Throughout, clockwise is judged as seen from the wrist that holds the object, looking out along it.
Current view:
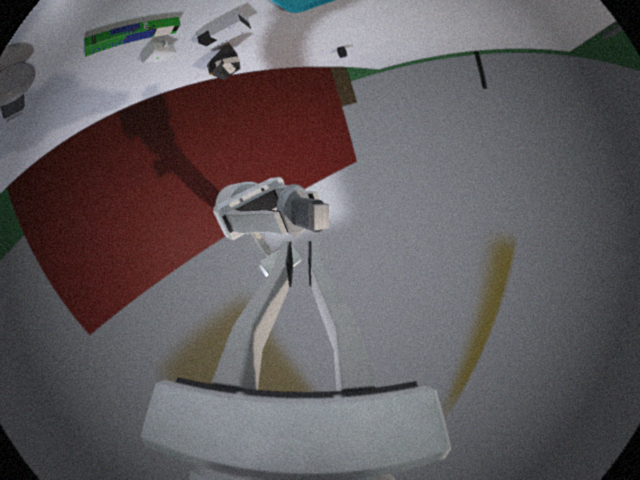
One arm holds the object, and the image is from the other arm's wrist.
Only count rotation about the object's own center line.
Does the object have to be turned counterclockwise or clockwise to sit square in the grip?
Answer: clockwise
